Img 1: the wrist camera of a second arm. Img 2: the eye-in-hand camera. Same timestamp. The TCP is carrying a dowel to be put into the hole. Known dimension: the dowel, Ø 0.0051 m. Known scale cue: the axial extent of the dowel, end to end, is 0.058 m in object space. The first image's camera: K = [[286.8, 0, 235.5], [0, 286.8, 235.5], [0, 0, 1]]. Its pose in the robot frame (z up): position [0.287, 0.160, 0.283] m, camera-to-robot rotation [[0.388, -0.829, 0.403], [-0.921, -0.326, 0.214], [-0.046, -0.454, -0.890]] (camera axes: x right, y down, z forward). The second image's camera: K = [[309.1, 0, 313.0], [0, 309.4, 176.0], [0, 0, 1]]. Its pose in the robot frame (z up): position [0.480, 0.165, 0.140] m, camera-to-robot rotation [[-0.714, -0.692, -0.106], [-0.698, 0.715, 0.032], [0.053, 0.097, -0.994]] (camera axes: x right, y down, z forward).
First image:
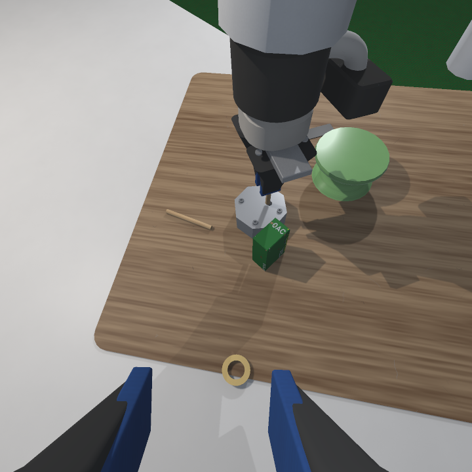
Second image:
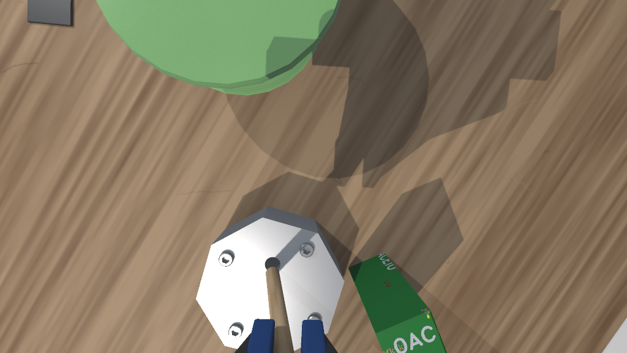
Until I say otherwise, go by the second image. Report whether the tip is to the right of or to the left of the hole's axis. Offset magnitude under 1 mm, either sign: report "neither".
neither

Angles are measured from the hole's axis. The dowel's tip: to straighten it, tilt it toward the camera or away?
Away, by 3°.

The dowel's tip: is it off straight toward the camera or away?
Toward, by 3°.

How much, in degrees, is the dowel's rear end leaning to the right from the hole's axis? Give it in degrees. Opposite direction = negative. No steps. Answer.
9

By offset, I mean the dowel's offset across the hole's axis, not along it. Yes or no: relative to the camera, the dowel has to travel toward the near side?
Yes

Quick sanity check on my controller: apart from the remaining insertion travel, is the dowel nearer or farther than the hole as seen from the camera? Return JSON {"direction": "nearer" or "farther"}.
{"direction": "farther"}
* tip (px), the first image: (267, 202)
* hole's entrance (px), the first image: (269, 203)
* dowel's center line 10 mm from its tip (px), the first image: (268, 198)
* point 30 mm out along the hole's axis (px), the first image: (271, 186)
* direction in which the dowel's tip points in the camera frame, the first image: [0.06, 0.31, 0.95]
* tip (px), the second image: (272, 273)
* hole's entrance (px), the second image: (272, 264)
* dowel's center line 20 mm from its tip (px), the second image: (276, 302)
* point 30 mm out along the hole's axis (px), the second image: (264, 303)
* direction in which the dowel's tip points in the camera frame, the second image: [-0.19, -0.17, 0.97]
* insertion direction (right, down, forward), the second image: [-0.05, -0.10, 0.99]
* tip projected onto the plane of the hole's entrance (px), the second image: (273, 270)
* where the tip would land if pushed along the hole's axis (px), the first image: (267, 204)
